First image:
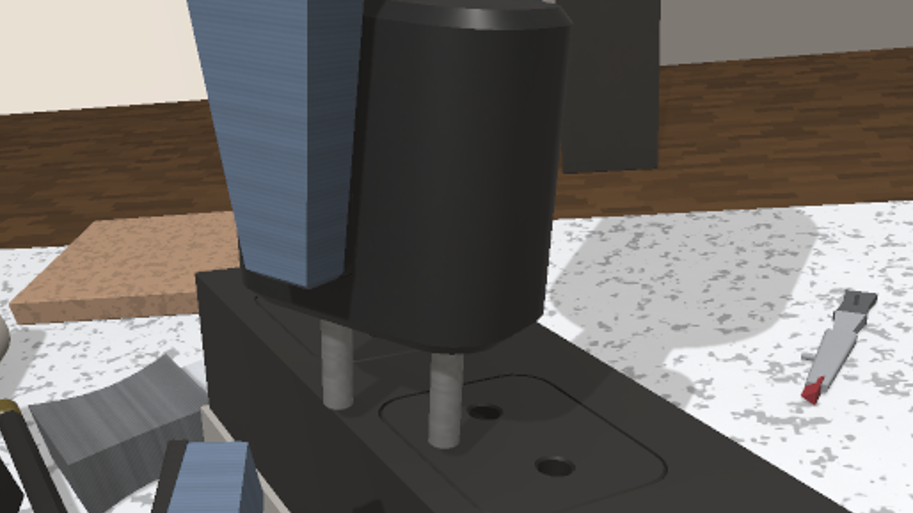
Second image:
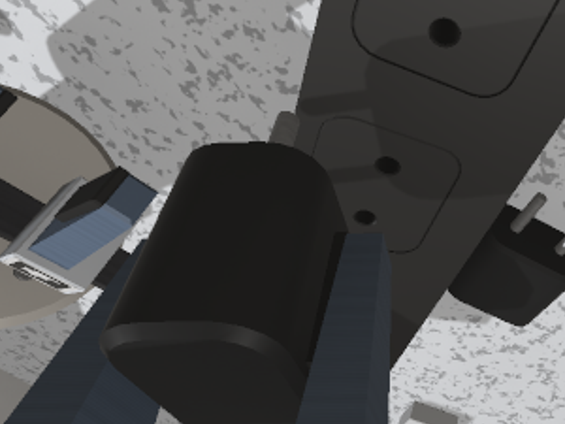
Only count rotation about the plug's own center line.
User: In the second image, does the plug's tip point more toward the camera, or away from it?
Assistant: away
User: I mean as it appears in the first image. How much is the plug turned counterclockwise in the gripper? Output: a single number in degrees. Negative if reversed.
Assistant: 0.0
